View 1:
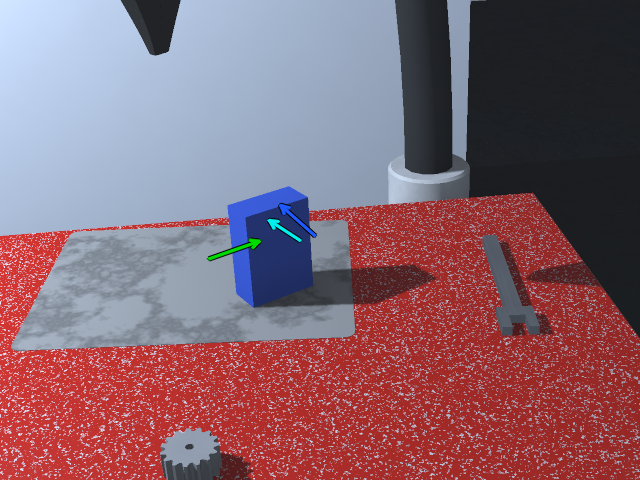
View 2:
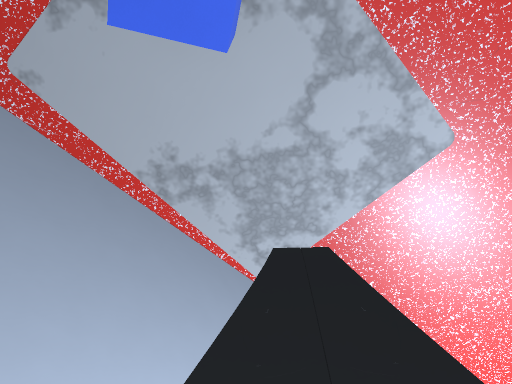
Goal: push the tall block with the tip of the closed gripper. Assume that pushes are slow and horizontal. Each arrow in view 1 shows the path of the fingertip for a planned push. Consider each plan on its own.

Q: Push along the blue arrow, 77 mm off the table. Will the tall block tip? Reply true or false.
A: true

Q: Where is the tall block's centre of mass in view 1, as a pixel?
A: (271, 246)

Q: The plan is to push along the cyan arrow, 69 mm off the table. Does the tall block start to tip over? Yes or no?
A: Yes
